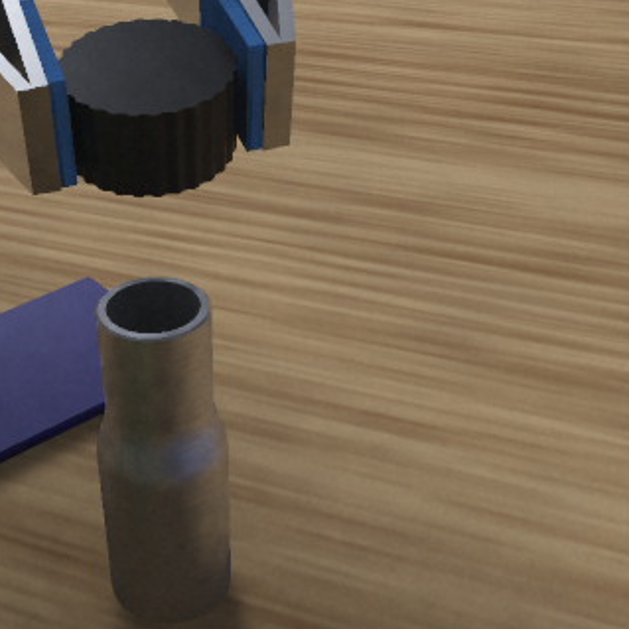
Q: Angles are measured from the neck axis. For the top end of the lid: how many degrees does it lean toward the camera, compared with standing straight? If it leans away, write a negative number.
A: +9.5°
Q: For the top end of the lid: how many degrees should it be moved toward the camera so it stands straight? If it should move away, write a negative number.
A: -9.5°
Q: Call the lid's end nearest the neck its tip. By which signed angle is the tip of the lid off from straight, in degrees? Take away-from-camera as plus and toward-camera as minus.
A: +9.5°
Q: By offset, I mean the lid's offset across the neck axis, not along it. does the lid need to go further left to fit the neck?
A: yes
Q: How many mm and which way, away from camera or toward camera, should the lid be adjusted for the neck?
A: 0.8 mm toward the camera.
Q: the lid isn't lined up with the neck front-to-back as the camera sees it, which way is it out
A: back, away from the camera
